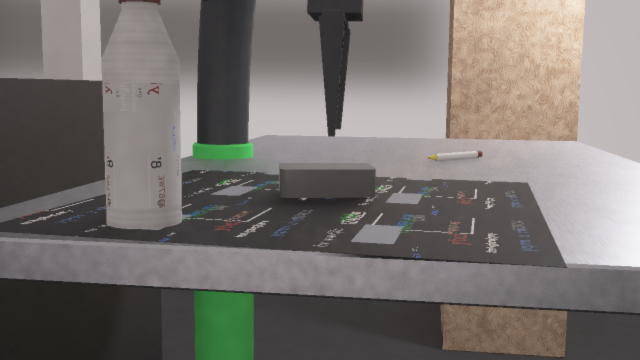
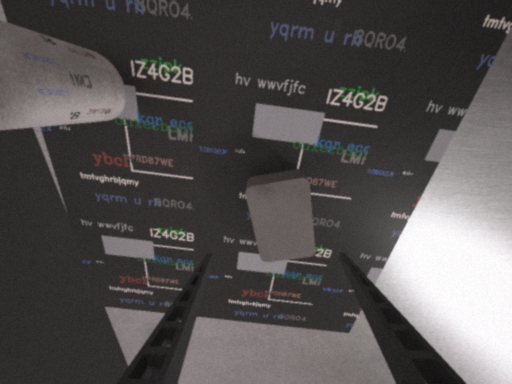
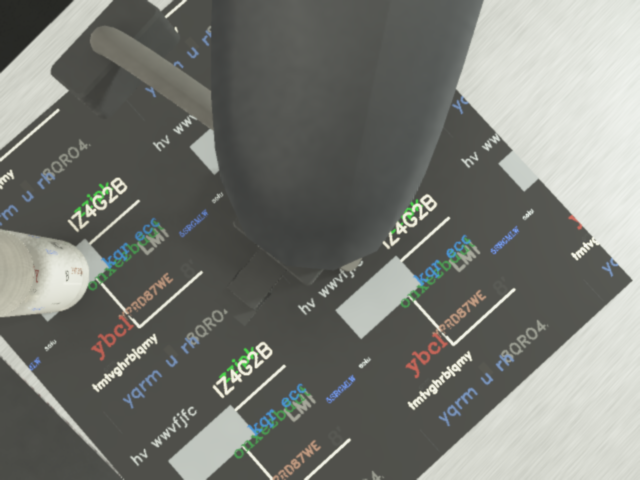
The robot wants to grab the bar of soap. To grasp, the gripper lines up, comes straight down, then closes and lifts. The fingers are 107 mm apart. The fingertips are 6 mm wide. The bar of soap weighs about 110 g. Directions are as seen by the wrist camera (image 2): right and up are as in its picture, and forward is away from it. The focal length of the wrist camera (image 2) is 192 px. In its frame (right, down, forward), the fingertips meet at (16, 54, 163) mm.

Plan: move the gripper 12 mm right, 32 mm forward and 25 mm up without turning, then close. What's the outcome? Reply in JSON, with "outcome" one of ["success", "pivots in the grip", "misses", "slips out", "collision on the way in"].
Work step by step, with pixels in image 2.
Open fingertips: (231, 221) and (336, 220)
Their height above the table: 20 mm
Way in: clear.
The fingers overlap it by 6 mm from their tips.
Width at the pads: 60 mm
Once gripped, the pads press on it about 10° from head-on.
Weight: about 110 g
Center of mass: (281, 217), 2 mm horizontally from the middle of where it's gripped
The pads can hold that.
Answer: {"outcome": "success"}

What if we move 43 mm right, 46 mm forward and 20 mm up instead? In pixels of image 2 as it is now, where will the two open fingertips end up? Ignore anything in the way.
(261, 223) and (359, 222)

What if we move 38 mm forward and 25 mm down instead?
(220, 267) and (323, 267)

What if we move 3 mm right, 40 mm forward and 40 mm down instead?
(223, 280) and (325, 280)

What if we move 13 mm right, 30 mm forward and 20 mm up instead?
(231, 225) and (338, 225)

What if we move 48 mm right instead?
(268, 255) and (395, 255)

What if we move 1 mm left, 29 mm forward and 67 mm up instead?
(218, 179) and (325, 178)

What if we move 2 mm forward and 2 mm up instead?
(213, 253) and (338, 252)

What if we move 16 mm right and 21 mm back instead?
(227, 264) and (372, 264)
